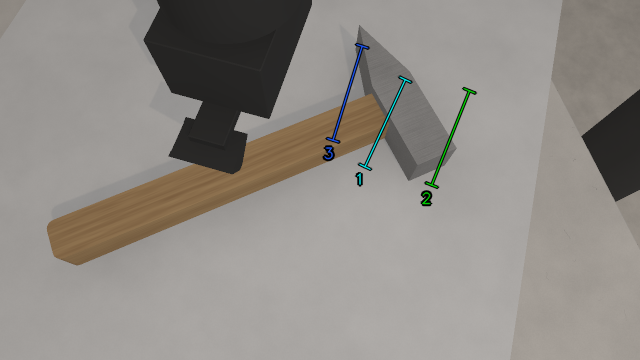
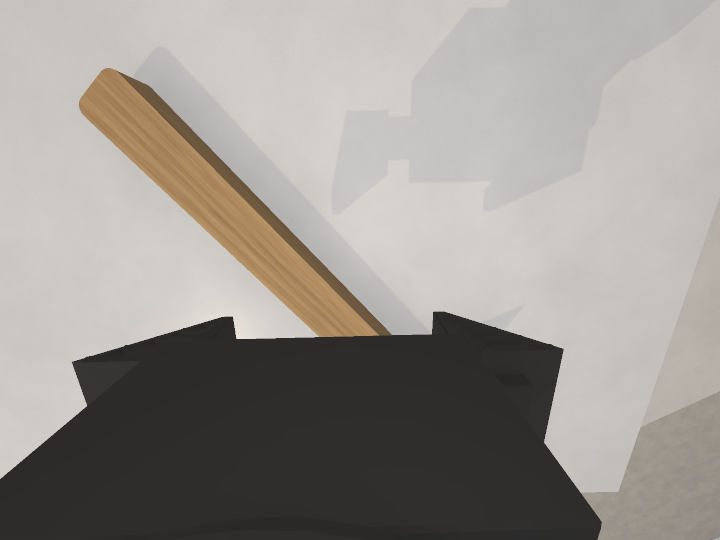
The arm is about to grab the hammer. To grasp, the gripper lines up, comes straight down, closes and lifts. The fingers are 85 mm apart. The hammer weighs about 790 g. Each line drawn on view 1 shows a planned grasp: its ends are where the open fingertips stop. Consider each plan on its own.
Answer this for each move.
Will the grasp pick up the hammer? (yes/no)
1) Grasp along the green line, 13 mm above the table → no
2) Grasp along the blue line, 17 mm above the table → no
